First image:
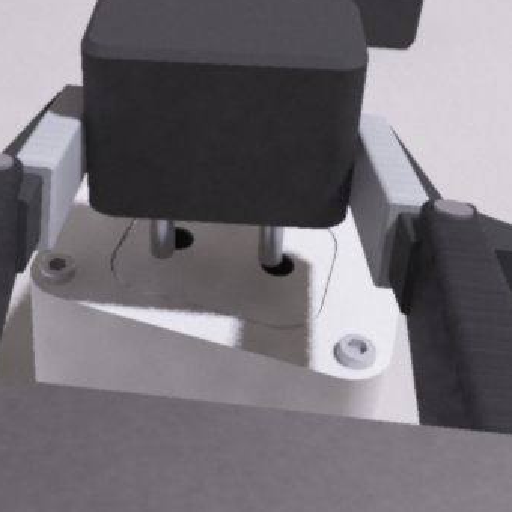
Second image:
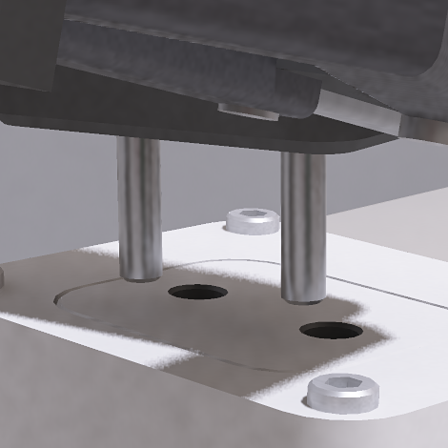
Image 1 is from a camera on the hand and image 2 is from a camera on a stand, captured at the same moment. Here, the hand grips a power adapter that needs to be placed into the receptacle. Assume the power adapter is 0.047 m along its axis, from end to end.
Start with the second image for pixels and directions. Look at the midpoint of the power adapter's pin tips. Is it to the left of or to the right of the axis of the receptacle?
left

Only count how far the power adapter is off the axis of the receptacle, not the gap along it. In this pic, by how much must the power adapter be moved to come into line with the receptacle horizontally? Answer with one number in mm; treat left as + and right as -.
-4.2 mm

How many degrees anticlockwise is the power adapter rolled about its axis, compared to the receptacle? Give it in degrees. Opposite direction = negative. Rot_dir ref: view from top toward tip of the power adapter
14

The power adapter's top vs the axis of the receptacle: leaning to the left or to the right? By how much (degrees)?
left, 1 degree

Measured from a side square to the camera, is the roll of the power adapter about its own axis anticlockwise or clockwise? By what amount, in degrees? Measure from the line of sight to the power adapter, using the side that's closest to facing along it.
clockwise, 33 degrees

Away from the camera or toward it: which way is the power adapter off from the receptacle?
toward

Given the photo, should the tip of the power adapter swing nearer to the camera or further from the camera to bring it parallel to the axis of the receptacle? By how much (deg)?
further, 2 degrees

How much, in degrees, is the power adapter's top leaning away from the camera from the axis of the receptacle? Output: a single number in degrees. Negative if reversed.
2

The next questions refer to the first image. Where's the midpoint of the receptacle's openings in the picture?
(226, 251)

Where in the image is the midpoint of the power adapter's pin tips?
(215, 256)

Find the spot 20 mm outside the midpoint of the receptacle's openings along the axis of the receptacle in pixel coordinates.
(235, 163)

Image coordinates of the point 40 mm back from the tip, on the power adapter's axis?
(224, 57)

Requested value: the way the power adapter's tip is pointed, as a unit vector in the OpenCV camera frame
[-0.01, 0.86, 0.51]

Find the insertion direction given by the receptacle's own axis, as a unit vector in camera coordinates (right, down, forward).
[-0.05, 0.85, 0.52]

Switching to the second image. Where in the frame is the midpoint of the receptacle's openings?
(262, 310)

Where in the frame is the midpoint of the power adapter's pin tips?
(220, 290)

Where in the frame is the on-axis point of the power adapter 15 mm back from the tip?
(219, 138)

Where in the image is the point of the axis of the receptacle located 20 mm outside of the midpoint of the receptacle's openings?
(267, 112)

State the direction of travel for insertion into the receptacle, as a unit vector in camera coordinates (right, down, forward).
[-0.03, 0.96, 0.29]

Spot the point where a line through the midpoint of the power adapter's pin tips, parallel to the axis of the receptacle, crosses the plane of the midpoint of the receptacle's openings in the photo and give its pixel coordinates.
(220, 317)

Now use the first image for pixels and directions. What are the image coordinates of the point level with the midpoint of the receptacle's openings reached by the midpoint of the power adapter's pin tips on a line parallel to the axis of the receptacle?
(214, 267)
